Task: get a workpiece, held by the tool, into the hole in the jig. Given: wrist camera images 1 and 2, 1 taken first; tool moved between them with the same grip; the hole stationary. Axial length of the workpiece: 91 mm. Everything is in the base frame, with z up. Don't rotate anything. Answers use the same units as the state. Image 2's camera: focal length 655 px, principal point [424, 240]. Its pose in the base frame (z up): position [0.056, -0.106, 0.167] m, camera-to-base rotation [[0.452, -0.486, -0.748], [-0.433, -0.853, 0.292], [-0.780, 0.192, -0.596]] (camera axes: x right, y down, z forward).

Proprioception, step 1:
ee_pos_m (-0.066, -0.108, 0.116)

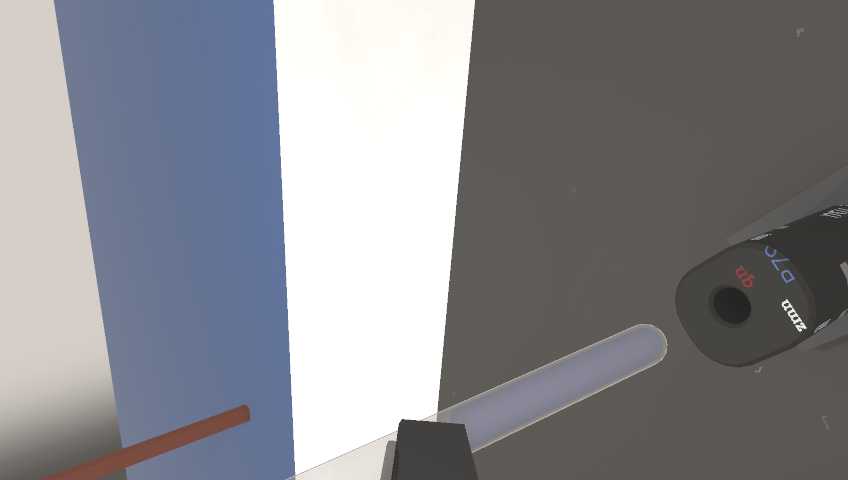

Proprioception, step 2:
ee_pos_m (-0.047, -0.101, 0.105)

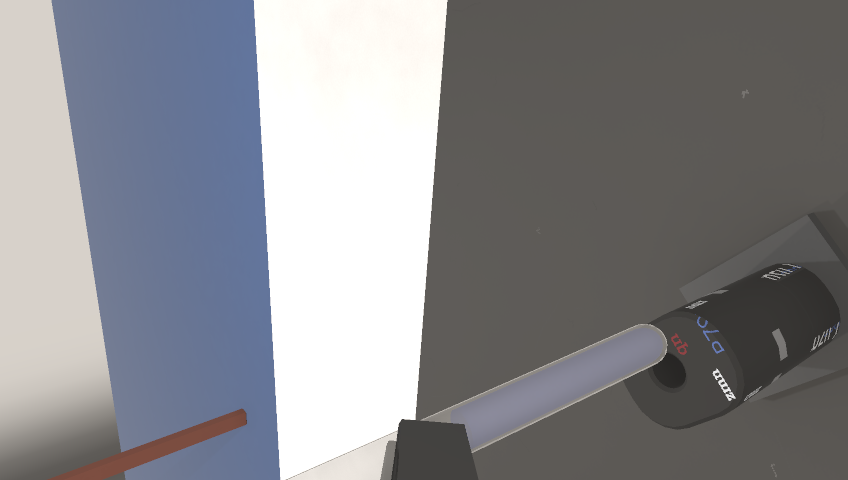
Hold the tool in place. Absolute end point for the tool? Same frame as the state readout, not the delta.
(-0.047, -0.101, 0.105)
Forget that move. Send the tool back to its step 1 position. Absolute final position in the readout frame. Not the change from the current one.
(-0.066, -0.108, 0.116)
